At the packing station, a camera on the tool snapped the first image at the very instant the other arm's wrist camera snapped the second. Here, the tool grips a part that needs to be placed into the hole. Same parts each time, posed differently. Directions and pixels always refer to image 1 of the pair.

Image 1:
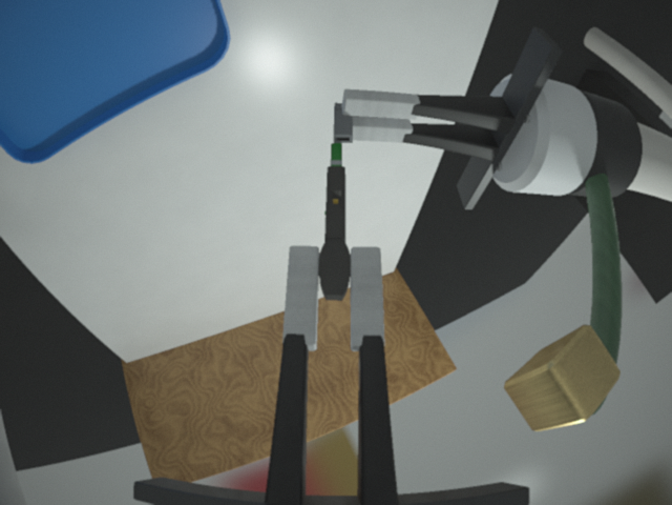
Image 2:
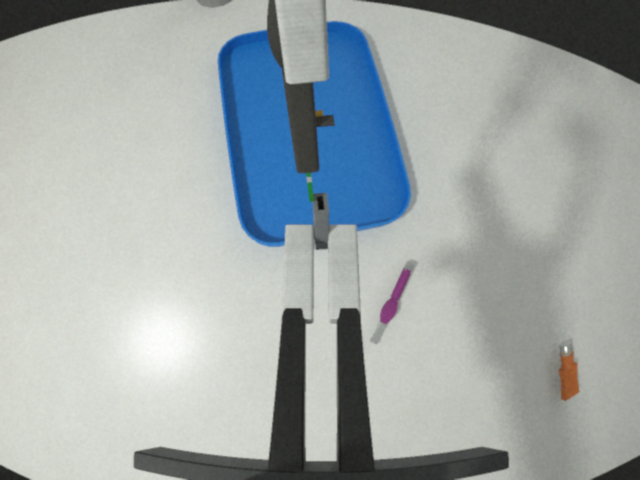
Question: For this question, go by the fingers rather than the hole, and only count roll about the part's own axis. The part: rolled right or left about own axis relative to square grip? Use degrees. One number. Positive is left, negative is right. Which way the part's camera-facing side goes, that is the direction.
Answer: 0
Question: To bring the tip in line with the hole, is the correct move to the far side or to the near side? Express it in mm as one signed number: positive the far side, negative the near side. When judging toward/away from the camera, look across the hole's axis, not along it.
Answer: -2.8
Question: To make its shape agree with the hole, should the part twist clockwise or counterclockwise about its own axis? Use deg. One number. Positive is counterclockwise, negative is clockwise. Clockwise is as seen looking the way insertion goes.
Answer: 0
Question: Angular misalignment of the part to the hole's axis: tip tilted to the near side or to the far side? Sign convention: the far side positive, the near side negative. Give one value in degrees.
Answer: -2
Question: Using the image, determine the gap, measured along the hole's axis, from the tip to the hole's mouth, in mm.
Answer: 0.2

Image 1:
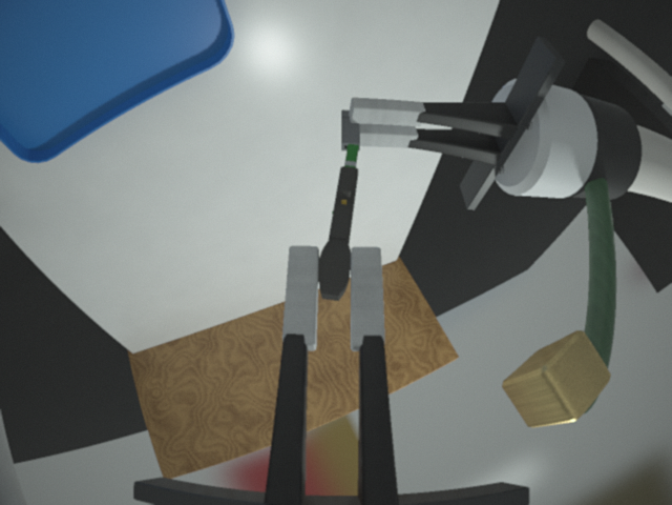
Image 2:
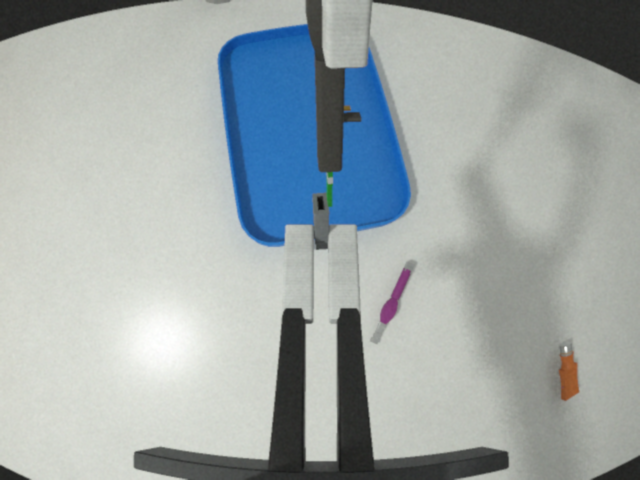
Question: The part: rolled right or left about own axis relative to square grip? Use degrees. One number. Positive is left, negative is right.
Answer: 0
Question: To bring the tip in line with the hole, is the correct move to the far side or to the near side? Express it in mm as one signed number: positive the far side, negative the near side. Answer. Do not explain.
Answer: 2.6
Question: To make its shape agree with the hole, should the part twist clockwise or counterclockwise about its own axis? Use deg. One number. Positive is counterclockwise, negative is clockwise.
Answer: 0
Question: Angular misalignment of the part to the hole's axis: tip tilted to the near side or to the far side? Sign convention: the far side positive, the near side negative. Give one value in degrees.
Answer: 1
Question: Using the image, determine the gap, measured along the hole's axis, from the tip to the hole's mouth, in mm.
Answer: 1.4

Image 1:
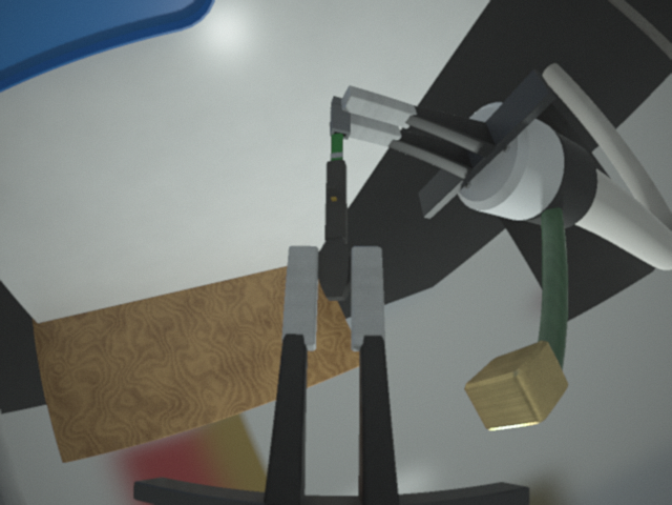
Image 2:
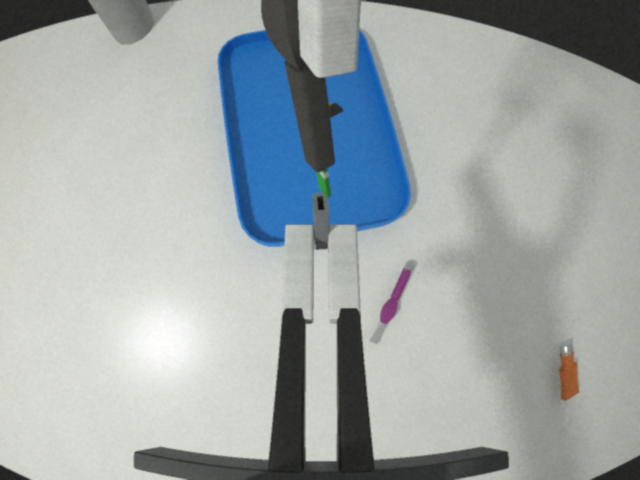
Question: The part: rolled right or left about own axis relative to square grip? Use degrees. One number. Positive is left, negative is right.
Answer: 13
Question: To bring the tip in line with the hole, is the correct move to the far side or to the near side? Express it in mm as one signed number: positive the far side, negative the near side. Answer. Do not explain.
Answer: 2.1
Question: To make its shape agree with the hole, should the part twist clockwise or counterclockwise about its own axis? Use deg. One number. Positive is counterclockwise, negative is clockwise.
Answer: -29
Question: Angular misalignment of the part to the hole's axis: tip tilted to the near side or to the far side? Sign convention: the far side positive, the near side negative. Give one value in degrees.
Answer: -6
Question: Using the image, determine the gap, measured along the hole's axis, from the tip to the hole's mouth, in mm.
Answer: 2.5

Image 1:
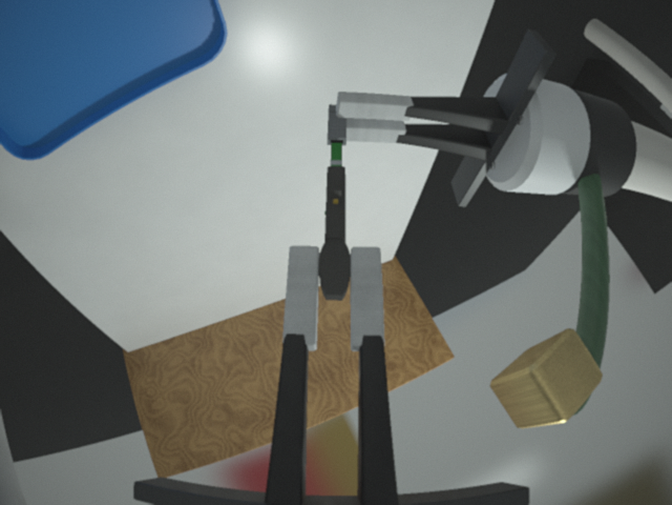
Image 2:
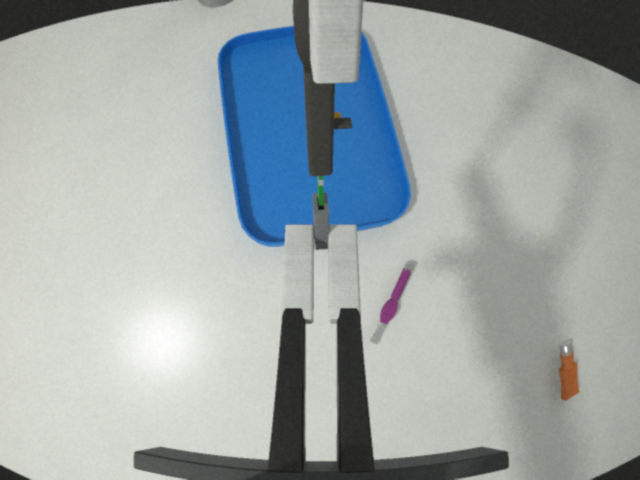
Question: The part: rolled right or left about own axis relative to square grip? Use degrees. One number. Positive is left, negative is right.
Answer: 0
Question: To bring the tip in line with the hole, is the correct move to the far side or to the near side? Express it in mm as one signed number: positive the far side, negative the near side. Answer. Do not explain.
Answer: 0.0
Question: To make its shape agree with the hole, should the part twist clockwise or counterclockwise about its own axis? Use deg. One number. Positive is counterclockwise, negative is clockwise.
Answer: 0
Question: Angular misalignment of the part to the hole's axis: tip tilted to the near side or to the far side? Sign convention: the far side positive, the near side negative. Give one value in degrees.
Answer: 0
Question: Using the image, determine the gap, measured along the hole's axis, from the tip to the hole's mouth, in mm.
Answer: 1.5

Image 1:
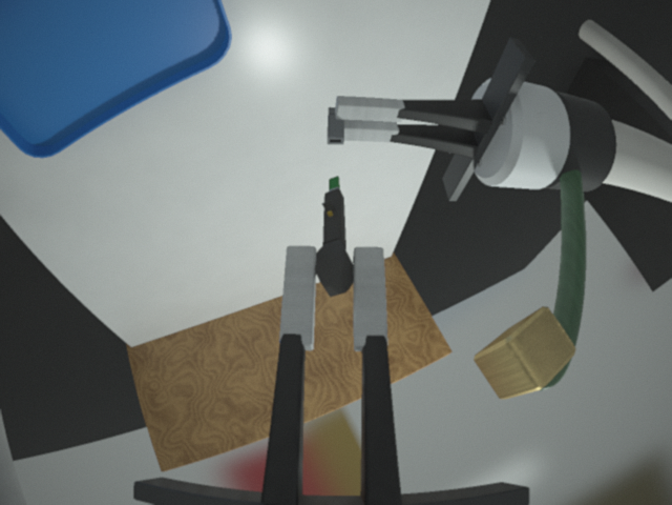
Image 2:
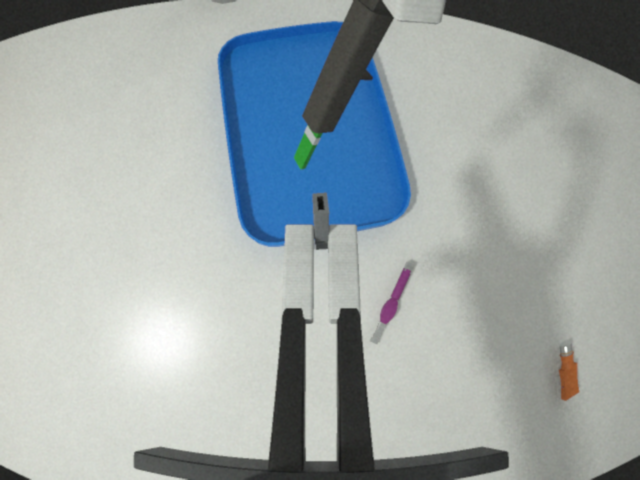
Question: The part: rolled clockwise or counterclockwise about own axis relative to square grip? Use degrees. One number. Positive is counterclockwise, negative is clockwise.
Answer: 24
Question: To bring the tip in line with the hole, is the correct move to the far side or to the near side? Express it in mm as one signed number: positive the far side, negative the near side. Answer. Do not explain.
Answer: -5.9
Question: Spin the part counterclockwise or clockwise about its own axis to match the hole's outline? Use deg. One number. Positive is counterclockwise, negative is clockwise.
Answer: -23
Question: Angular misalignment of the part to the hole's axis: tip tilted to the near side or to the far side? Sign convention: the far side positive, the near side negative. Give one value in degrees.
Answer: 21
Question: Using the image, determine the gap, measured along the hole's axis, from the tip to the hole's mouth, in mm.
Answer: 18.4

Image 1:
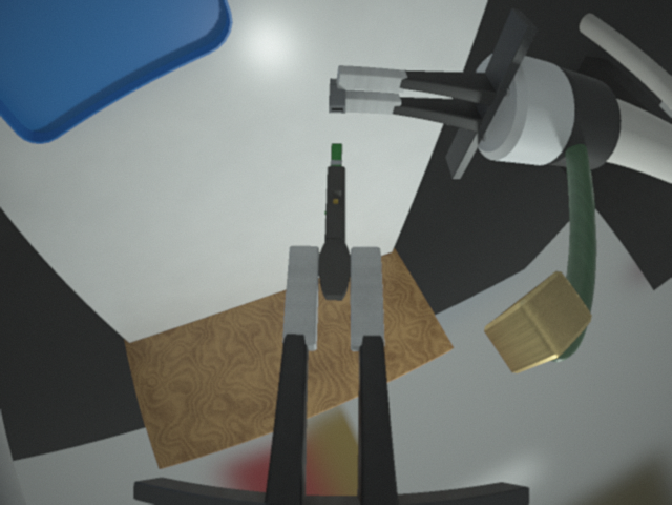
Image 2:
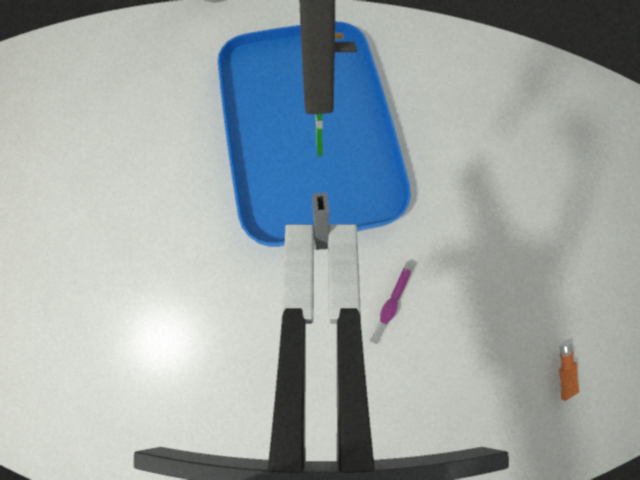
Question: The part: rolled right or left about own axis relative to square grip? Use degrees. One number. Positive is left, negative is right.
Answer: 0
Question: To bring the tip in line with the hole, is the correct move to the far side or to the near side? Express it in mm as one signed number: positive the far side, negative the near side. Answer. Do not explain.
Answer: -0.2
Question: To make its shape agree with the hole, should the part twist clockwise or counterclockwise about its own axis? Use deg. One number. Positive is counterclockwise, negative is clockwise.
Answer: 0
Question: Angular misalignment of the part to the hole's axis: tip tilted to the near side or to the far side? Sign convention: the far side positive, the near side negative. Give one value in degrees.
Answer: 0
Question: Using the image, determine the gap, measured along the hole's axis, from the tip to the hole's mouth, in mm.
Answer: 23.2
